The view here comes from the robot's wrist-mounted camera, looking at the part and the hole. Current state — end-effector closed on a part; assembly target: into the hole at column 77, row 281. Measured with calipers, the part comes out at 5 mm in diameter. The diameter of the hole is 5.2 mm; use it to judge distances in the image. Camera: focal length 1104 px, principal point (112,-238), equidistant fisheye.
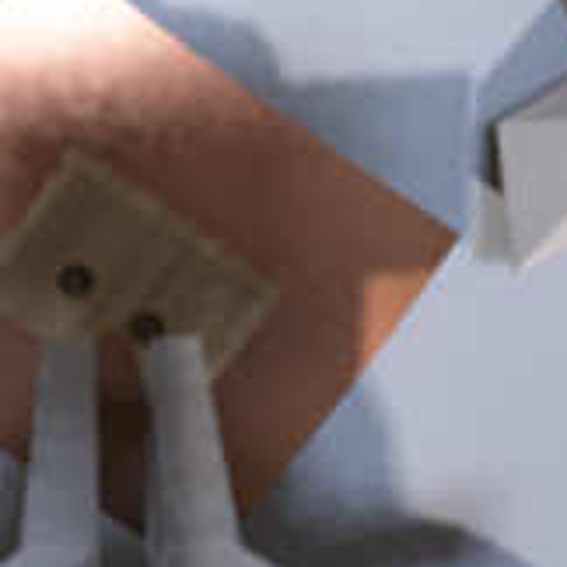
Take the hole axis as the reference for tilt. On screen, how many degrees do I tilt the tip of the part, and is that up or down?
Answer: 2°, up
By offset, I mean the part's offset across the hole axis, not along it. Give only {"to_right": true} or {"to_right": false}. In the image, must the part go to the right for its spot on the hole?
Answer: {"to_right": false}
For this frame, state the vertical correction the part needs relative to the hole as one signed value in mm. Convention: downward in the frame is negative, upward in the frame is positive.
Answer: +1.2 mm
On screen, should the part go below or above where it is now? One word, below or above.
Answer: above
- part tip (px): (113,347)
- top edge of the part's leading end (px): (113,327)
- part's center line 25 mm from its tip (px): (123,415)
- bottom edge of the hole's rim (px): (77,299)
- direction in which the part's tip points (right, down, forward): [-0.03, 0.26, 0.96]
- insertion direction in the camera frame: [-0.03, 0.22, 0.97]
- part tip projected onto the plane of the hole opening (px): (107,289)
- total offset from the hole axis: 4.3 mm
